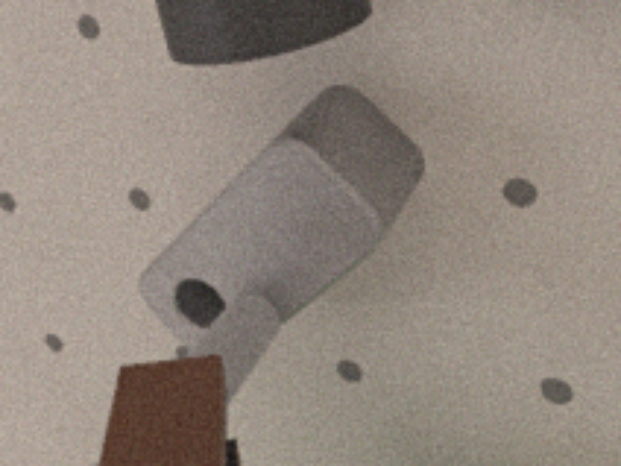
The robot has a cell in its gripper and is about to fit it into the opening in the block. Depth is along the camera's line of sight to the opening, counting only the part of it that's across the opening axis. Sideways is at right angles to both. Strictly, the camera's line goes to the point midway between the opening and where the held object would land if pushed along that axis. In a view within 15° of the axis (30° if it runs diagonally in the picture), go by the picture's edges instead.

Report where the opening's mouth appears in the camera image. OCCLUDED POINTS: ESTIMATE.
x=199, y=305
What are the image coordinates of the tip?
x=255, y=316
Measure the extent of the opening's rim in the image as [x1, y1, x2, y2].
[174, 280, 225, 330]
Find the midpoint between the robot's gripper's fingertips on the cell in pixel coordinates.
x=181, y=416
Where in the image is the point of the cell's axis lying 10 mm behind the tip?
x=232, y=346
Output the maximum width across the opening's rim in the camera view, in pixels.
58
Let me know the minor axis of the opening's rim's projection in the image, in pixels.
41
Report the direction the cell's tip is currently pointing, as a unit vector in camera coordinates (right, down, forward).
[0.49, -0.33, 0.81]
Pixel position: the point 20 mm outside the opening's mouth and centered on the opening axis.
x=147, y=366
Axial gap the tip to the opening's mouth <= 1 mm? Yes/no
yes
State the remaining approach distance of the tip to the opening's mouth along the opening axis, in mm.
0.3 mm
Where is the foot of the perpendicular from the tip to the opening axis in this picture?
x=198, y=306
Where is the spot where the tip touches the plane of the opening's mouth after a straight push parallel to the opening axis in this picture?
x=255, y=315
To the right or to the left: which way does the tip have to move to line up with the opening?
left
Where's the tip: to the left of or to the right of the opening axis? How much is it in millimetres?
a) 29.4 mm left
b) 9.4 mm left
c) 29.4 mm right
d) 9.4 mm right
d
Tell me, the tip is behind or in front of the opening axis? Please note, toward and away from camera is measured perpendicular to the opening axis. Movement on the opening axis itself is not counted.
in front
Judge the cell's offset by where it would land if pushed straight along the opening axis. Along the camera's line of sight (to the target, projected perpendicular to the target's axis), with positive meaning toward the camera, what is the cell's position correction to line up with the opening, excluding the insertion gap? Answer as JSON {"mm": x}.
{"mm": -7.7}
